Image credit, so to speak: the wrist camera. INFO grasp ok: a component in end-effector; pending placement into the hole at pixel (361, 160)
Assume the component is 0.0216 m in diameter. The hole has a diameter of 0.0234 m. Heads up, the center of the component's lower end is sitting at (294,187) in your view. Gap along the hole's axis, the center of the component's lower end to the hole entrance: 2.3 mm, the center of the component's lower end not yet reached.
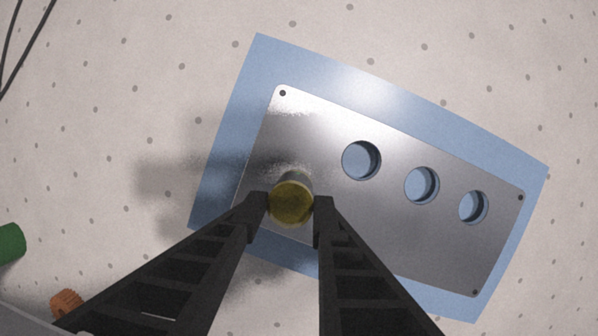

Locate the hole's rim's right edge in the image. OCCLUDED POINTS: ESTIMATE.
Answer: (380,160)
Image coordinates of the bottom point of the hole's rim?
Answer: (361,180)
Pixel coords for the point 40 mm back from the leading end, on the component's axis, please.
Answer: (290,203)
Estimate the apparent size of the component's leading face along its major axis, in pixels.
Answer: 30 px
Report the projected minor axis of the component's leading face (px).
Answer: 29 px
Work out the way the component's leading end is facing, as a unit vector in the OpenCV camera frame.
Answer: [0.04, -0.13, 0.99]
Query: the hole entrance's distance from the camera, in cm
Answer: 18.9 cm
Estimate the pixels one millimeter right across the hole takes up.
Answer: 1.6
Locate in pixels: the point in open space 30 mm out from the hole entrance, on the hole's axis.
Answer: (370,166)
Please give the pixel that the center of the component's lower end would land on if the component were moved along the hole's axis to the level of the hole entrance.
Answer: (295,186)
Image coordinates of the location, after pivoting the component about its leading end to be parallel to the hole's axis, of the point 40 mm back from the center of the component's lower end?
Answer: (290,202)
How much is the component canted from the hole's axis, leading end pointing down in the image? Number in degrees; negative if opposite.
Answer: 0
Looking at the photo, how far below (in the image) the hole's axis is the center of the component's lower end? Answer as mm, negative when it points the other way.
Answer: 15.9
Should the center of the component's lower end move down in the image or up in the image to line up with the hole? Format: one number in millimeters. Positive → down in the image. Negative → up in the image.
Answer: -15.9
